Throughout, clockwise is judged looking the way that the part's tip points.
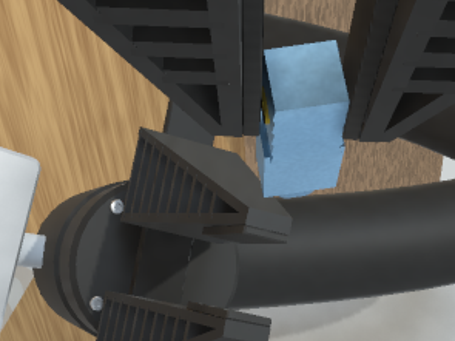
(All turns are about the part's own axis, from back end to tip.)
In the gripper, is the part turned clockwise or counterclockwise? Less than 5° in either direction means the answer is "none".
Counterclockwise

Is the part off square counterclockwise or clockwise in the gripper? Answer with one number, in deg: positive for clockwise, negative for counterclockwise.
-11.3
